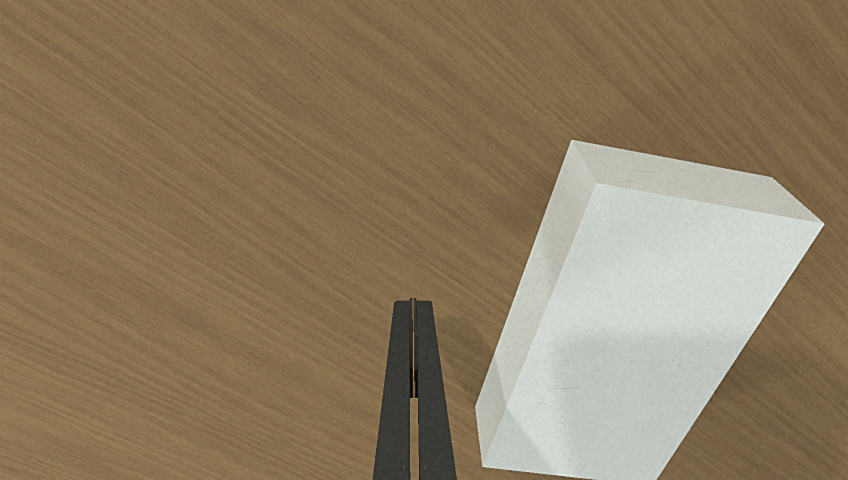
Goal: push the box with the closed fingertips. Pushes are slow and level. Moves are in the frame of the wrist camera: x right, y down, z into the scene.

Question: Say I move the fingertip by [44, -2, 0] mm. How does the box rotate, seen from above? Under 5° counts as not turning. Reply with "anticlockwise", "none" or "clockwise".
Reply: clockwise
